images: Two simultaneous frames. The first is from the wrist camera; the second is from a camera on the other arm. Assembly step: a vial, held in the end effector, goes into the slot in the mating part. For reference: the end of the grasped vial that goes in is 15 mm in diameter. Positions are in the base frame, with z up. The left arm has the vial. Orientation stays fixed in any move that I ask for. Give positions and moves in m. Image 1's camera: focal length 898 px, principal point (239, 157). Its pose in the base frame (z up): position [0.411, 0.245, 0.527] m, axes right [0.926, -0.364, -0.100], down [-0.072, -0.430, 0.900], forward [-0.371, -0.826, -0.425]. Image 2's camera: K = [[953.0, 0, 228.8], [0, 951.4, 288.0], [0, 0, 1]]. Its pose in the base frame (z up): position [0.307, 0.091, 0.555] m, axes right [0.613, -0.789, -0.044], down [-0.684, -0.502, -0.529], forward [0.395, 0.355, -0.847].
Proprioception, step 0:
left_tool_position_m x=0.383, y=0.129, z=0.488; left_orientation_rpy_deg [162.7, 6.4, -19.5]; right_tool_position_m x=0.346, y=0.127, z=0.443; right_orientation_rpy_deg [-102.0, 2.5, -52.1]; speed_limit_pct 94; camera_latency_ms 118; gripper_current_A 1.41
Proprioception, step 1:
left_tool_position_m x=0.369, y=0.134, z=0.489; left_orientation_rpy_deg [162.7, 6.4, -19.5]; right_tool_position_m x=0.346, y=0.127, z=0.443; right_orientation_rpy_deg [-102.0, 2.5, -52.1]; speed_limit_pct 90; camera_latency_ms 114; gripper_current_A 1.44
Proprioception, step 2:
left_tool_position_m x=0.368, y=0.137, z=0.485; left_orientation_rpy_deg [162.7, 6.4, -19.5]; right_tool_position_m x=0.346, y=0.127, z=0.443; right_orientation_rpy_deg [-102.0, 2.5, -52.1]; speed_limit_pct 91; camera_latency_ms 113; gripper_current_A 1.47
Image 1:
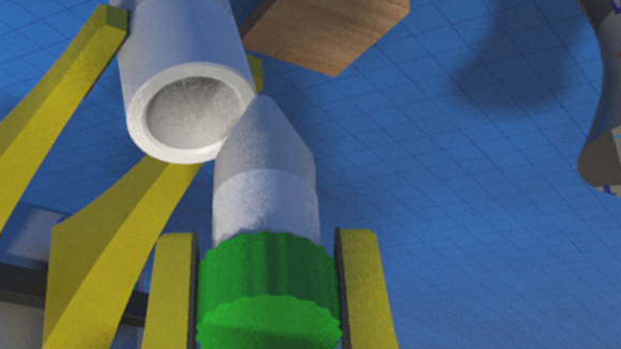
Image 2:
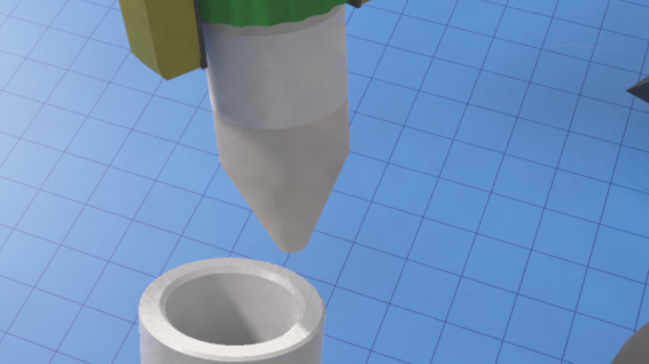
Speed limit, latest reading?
91%

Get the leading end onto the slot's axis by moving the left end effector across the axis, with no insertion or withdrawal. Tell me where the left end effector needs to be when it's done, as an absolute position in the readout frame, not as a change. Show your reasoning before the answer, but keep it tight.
Now at x=0.368, y=0.137, z=0.485
Move by x=-0.011, y=0.001, z=0.004
x: 0.368 - 0.011 = 0.357
y: 0.137 + 0.001 = 0.138
z: 0.485 + 0.004 = 0.489
Answer: x=0.357, y=0.138, z=0.489
